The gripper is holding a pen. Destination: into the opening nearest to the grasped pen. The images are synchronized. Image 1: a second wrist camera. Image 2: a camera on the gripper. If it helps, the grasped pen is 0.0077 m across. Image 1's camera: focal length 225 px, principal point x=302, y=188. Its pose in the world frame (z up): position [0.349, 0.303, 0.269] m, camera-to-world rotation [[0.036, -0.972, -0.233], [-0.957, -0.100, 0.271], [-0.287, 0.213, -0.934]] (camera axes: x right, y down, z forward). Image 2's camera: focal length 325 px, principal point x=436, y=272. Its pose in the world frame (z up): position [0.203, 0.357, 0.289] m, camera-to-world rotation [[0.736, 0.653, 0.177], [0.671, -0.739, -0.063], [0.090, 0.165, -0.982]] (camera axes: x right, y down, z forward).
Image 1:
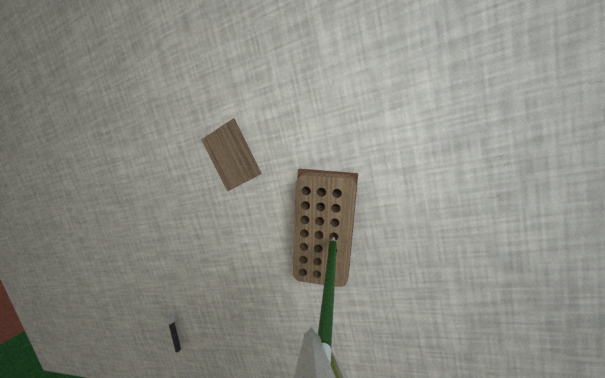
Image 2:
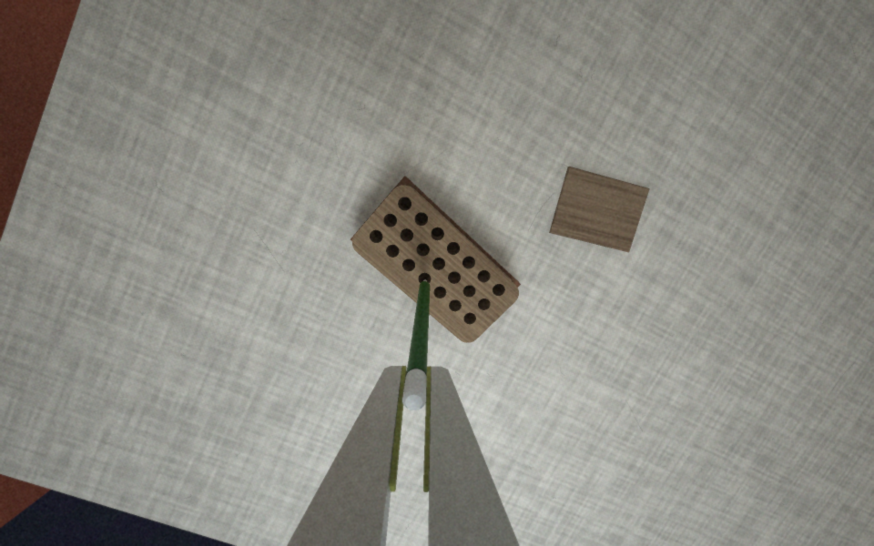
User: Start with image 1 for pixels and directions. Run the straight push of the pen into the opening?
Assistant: Yes. It's lined up and straight, so push it straight in.
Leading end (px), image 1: x=333, y=236
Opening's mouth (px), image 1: x=333, y=236
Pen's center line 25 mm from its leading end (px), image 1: x=332, y=247
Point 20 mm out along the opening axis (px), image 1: x=333, y=245
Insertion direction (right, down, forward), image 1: [0.17, -0.22, 0.96]
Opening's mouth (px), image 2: x=424, y=278
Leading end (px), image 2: x=425, y=279
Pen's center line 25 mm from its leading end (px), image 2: x=424, y=289
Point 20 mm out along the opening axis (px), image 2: x=423, y=286
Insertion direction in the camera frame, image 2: [-0.01, -0.25, 0.97]

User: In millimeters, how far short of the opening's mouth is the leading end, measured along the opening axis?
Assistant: Hard to tell from this far: probably 0 to 9 mm. A closer look would settle it.
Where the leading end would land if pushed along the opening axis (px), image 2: x=425, y=279
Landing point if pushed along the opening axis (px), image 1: x=333, y=236
